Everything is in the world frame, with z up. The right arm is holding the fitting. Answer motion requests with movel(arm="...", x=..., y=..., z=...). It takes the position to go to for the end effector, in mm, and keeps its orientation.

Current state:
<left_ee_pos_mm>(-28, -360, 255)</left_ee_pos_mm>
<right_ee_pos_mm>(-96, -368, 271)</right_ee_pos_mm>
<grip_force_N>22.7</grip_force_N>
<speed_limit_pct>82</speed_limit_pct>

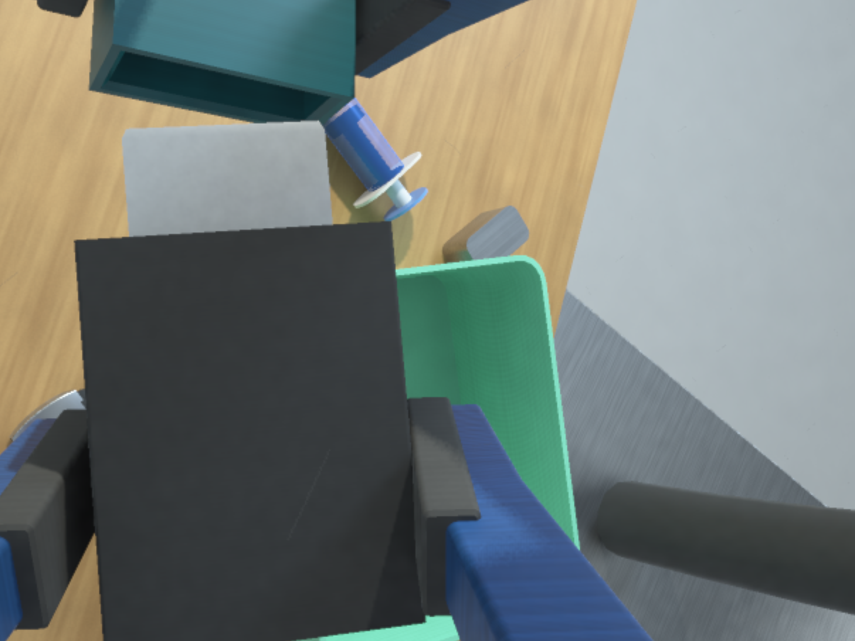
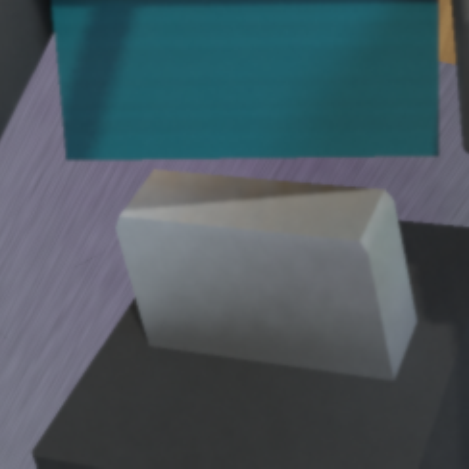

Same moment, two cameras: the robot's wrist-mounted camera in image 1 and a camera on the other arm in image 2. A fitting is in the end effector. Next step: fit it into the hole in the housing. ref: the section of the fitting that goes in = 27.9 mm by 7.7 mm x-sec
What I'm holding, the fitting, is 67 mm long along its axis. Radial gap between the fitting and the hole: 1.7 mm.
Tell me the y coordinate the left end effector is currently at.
-360
